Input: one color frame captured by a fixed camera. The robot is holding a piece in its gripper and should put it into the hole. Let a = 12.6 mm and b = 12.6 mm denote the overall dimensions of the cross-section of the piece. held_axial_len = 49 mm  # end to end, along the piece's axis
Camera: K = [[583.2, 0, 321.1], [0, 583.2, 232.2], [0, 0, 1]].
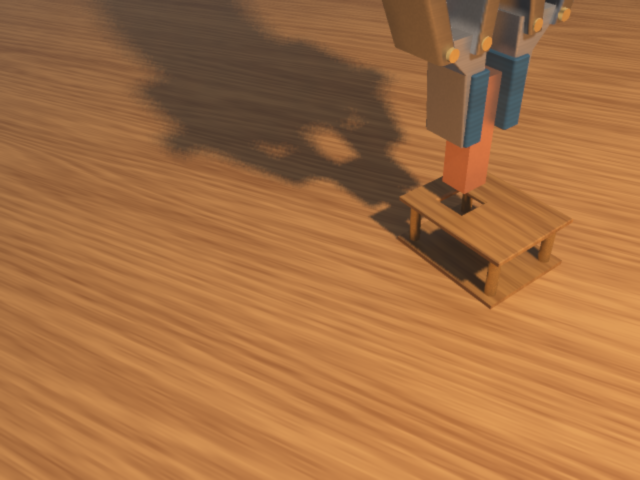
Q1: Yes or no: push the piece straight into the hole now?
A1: Yes. It's lined up and straight, so push it straight in.
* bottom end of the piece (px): [463, 182]
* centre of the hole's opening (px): [461, 200]
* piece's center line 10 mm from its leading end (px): [466, 162]
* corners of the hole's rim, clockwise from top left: [437, 199], [461, 187], [485, 202], [461, 214]
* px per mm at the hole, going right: 2.4
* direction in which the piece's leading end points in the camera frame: [0.05, 0.78, 0.63]
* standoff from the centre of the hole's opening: 9.6 mm
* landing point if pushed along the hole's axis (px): [461, 200]
